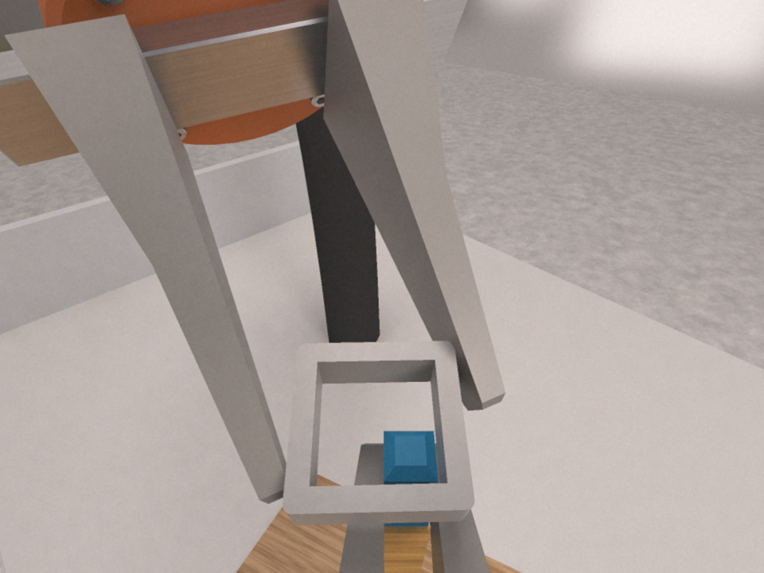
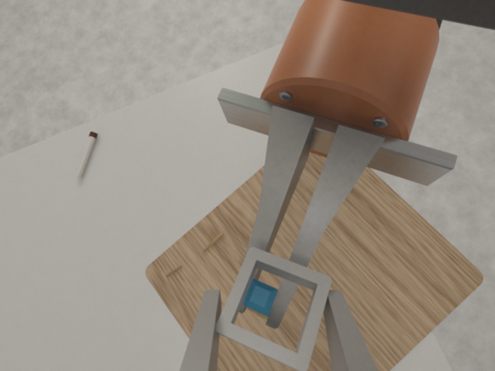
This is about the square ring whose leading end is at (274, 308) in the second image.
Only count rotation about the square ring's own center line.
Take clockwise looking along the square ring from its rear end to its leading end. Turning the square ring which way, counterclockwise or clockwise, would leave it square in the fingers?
Counterclockwise
